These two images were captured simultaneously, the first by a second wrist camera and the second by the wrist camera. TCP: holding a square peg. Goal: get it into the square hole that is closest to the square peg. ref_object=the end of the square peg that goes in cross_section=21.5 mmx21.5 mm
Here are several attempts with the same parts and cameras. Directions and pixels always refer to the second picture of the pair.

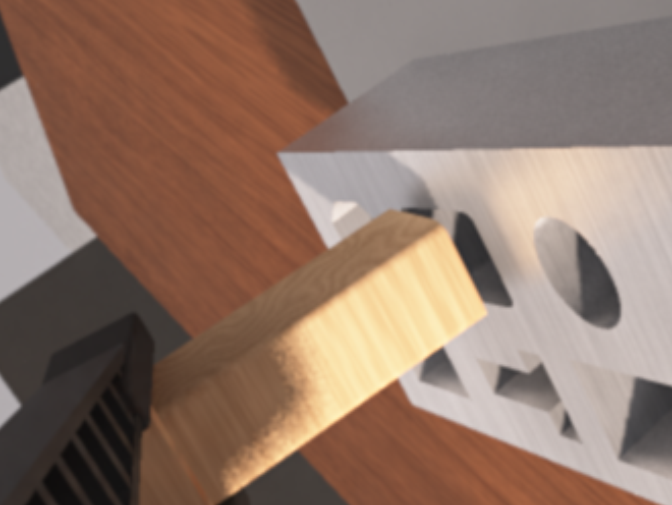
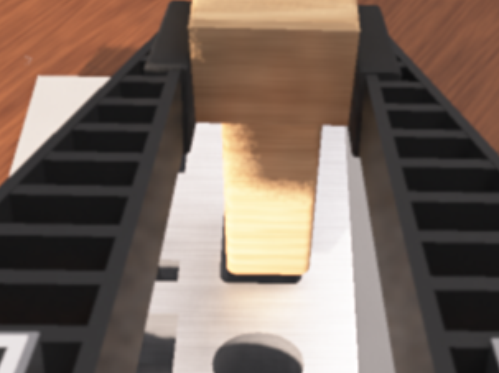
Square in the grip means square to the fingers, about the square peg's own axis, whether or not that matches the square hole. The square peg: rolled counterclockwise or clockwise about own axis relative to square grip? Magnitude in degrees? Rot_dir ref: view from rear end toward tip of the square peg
0°

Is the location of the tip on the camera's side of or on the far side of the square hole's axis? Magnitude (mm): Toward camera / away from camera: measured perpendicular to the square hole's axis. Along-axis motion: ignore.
Camera's side, 0.1 mm
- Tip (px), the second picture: (269, 237)
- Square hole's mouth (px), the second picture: (262, 243)
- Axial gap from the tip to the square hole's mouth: 4.5 mm

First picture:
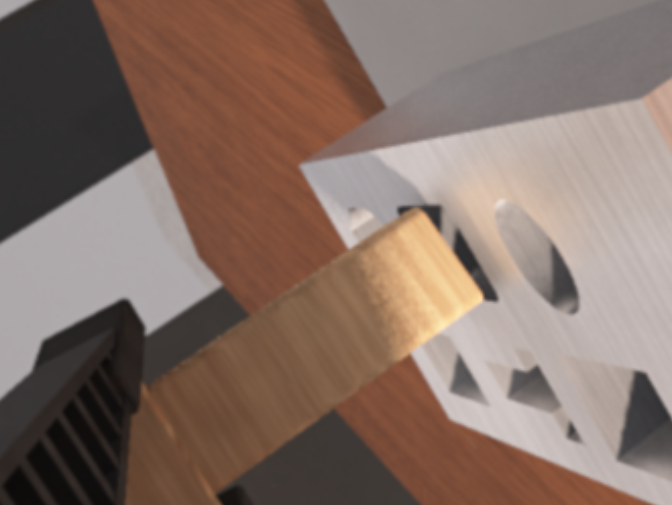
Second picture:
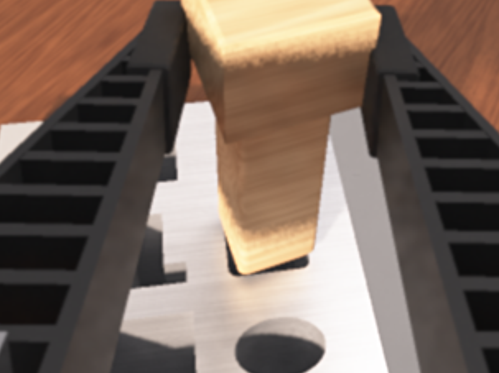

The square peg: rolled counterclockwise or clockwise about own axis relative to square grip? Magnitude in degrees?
Counterclockwise, 21°

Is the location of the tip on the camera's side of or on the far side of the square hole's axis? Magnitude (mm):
0.0 mm
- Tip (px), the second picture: (266, 228)
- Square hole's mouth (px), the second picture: (265, 235)
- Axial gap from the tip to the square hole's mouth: 3.5 mm

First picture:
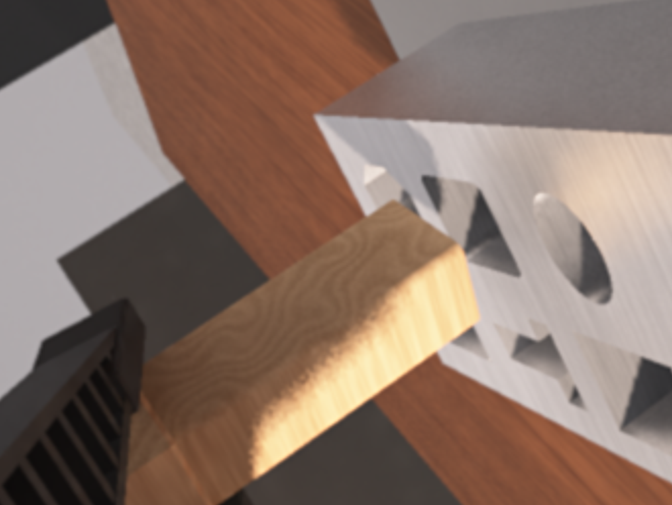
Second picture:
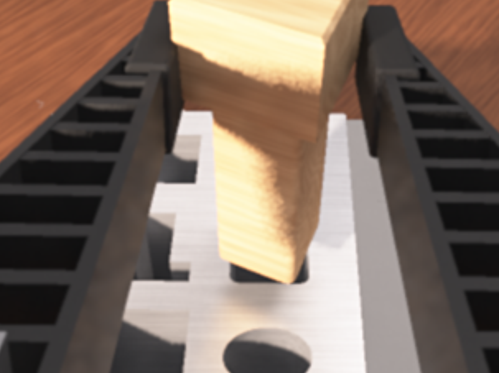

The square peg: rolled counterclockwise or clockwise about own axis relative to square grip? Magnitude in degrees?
Clockwise, 22°

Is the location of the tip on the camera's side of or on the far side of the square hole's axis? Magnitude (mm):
Camera's side, 4.2 mm
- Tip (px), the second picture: (270, 237)
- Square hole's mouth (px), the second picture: (270, 247)
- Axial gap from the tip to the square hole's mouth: 11.7 mm

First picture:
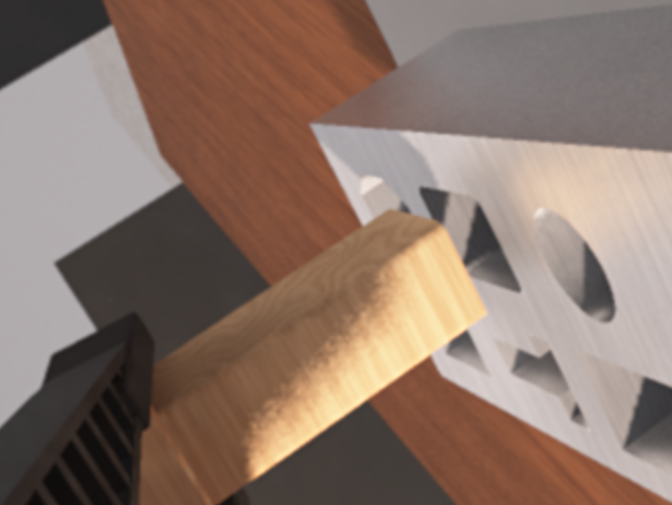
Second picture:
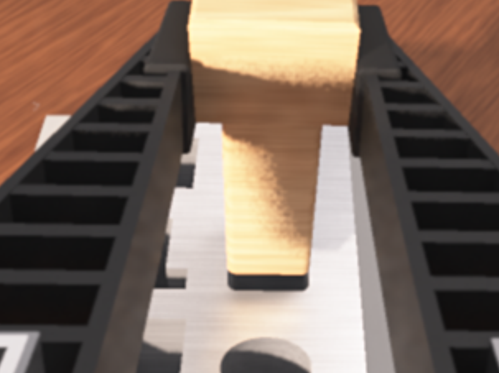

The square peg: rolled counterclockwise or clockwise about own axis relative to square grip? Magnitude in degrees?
0°

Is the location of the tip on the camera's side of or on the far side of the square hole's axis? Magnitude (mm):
0.0 mm
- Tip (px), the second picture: (269, 237)
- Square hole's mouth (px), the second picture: (269, 253)
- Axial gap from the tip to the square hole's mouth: 8.2 mm
